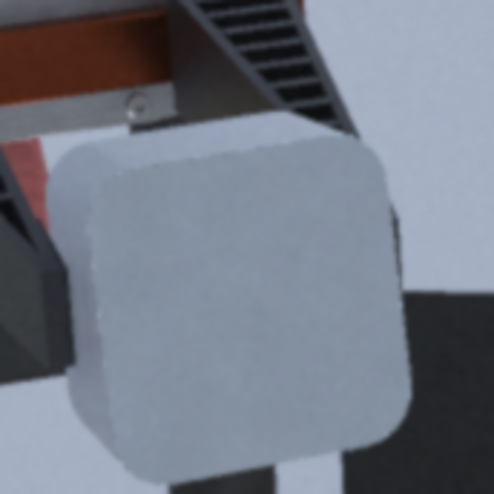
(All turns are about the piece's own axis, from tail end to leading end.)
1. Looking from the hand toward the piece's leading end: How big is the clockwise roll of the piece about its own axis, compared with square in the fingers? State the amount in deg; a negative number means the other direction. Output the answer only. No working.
0

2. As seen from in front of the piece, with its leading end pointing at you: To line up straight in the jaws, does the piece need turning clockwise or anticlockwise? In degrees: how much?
0°

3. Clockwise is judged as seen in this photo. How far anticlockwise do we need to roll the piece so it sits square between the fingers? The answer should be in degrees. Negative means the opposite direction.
0
